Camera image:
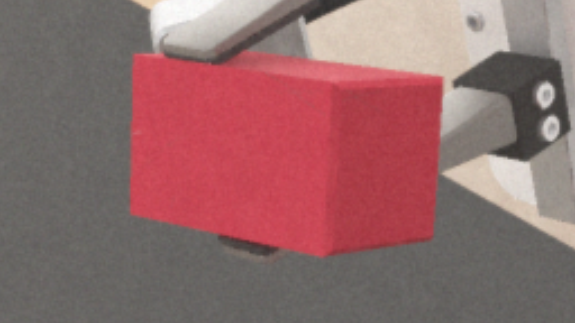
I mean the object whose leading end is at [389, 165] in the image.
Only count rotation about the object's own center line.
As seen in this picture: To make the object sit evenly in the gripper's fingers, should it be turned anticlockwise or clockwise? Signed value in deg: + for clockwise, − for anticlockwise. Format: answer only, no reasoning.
-24

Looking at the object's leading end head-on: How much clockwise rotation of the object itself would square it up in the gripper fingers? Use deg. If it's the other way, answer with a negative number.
-24

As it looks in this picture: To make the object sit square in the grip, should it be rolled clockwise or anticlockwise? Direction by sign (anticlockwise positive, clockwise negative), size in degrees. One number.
24

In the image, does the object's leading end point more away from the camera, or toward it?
Toward

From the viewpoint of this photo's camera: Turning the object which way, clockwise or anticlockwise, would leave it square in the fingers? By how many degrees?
Anticlockwise, 24°
